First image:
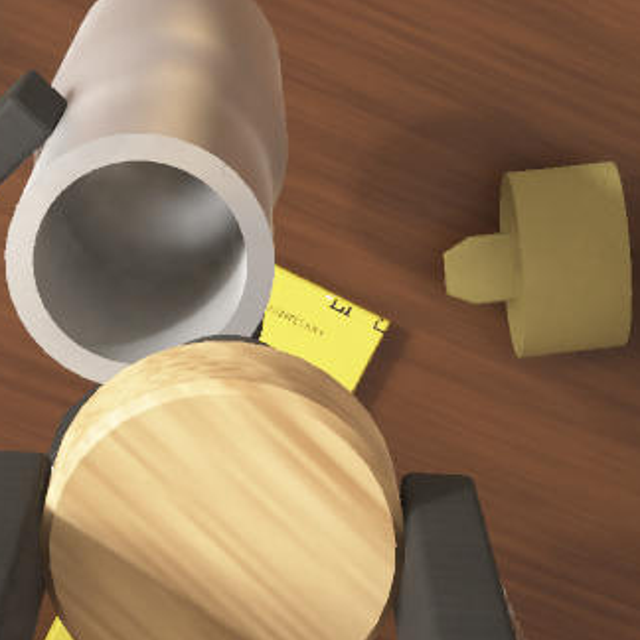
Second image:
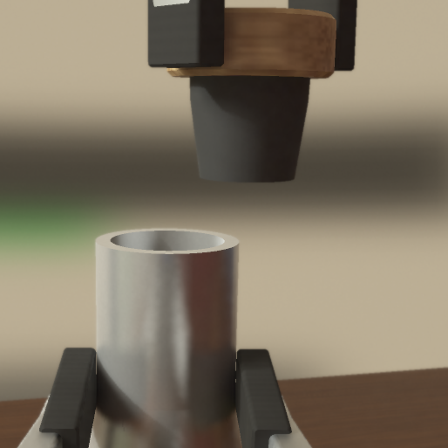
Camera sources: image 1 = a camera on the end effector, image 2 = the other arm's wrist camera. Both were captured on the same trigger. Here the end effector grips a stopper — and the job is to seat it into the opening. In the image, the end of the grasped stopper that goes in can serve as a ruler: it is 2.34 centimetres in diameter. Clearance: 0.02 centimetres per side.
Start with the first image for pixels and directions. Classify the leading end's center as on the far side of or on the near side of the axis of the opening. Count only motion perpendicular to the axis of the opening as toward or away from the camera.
far side
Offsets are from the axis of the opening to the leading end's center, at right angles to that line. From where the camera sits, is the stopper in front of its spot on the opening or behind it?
behind
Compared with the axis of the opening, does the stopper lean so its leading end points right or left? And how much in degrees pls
0 deg
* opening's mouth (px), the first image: (139, 264)
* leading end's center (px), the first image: (225, 419)
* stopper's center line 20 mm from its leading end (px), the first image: (223, 499)
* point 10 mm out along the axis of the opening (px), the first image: (134, 292)
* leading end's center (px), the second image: (246, 177)
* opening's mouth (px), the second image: (167, 240)
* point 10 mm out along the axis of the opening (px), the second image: (167, 192)
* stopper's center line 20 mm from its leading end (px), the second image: (249, 76)
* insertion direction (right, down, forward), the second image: [-0.01, 0.98, 0.19]
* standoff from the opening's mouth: 13 mm
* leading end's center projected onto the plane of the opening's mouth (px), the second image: (245, 242)
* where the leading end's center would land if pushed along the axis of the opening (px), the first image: (226, 373)
